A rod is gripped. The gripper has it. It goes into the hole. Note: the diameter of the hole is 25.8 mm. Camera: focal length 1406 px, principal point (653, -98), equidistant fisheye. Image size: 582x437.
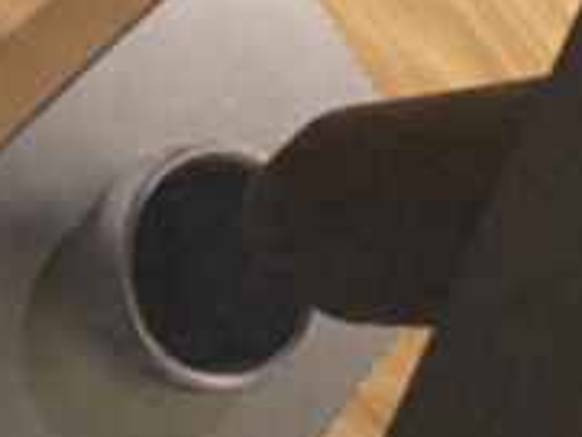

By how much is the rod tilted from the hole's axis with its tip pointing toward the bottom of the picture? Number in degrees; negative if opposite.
-1
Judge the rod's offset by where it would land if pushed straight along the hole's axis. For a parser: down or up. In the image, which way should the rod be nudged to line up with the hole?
down
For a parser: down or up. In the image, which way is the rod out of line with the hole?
up
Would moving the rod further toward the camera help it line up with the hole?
No
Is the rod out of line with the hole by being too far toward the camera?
Yes
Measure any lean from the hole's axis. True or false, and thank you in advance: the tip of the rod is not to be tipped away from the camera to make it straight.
True
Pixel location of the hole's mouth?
(228, 268)
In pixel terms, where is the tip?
(292, 217)
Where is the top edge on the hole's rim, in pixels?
(222, 158)
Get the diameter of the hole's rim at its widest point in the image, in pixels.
219 px
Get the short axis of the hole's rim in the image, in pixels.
178 px
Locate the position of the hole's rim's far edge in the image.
(313, 264)
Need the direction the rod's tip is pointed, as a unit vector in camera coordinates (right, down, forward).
[-0.73, 0.19, 0.66]
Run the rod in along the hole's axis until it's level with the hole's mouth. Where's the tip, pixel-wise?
(210, 222)
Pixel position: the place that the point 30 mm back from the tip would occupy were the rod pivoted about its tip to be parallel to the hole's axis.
(490, 204)
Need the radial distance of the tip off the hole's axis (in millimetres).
5.8 mm
